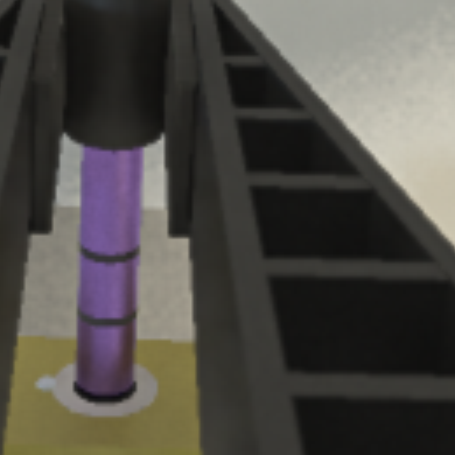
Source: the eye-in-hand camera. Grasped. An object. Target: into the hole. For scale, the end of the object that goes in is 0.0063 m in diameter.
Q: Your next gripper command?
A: It's lined up and straight, so push it straight in.
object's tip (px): (104, 385)
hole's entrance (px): (104, 386)
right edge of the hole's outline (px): (136, 387)
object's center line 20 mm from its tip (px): (110, 218)
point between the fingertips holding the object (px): (116, 47)
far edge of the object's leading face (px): (105, 374)
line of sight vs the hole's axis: 57°
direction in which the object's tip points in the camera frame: [-0.04, 0.95, 0.32]
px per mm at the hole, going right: 9.3
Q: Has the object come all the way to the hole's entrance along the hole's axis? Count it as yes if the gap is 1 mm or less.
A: yes
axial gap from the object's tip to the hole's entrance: 0.2 mm
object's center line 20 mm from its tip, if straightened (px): (110, 218)
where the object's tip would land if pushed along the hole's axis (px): (104, 386)
